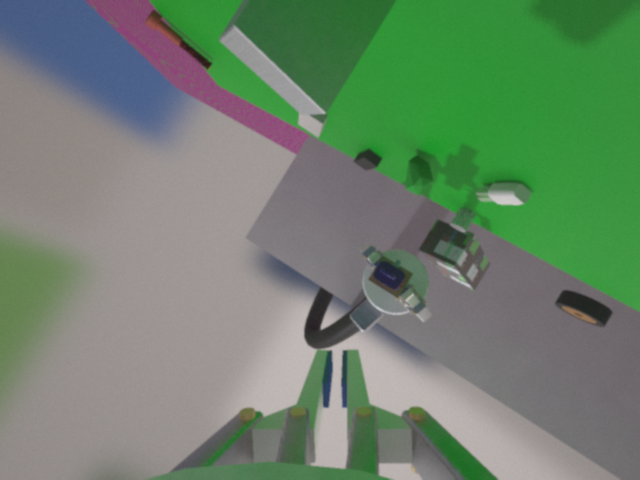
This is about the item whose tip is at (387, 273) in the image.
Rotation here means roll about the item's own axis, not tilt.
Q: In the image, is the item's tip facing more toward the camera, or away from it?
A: toward

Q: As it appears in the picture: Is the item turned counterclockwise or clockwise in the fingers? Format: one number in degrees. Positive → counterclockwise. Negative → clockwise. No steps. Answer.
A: +18

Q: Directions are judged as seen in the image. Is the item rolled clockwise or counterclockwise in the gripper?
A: counterclockwise

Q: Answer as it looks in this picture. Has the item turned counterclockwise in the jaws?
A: yes

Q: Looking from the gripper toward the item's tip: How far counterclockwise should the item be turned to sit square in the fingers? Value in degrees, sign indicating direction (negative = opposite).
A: +18
